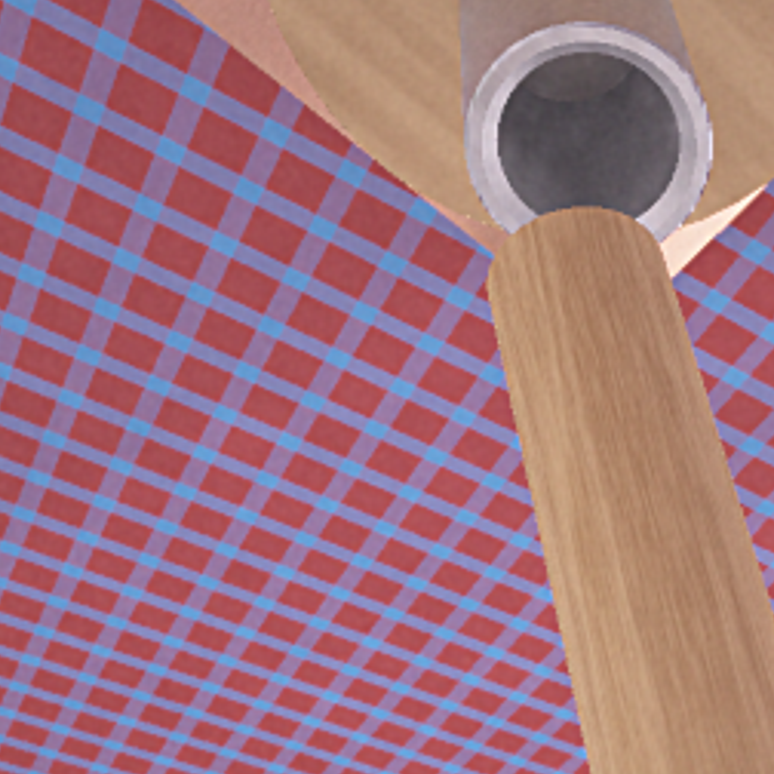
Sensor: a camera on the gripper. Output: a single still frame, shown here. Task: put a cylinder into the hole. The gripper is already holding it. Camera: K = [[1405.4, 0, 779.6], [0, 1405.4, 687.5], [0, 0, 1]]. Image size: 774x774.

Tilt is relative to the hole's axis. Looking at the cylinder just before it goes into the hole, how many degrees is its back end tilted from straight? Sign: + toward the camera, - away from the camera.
-15°

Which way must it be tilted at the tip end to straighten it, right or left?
right

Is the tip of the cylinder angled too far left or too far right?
Too far left

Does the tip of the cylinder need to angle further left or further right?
Further right

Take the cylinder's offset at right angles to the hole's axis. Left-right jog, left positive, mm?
-3.9 mm

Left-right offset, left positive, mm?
3.9 mm

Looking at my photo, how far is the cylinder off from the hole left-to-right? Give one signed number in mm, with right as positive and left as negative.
-3.9 mm
